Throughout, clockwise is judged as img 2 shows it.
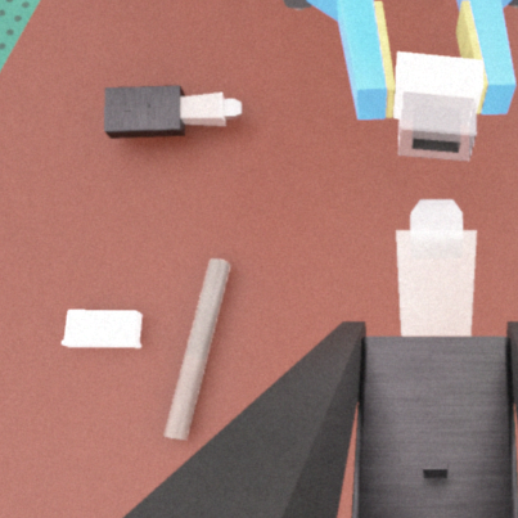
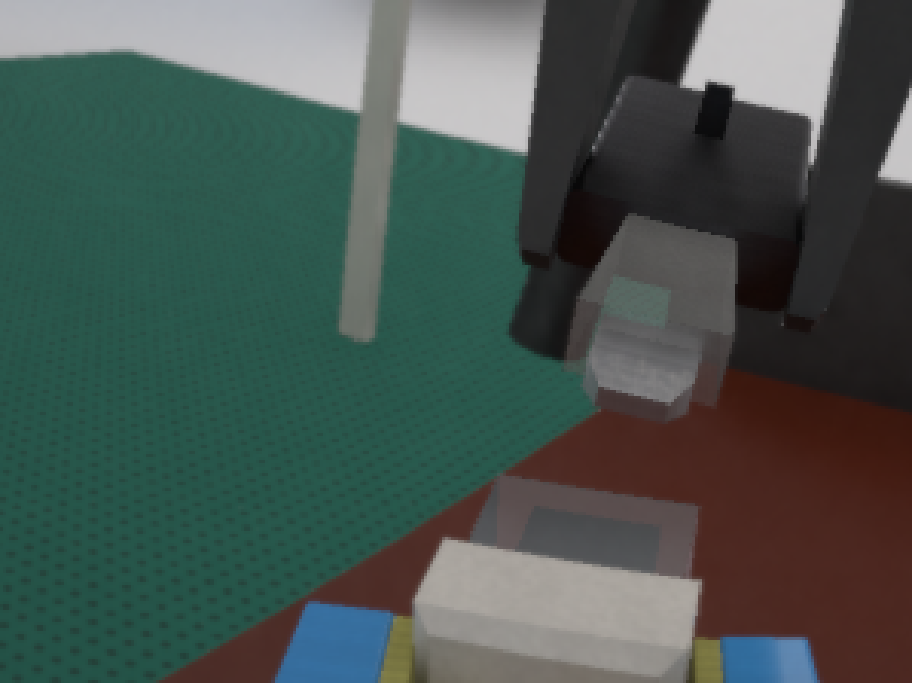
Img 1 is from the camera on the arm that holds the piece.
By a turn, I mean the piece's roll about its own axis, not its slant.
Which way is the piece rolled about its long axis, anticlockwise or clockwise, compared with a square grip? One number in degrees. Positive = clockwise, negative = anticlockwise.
0
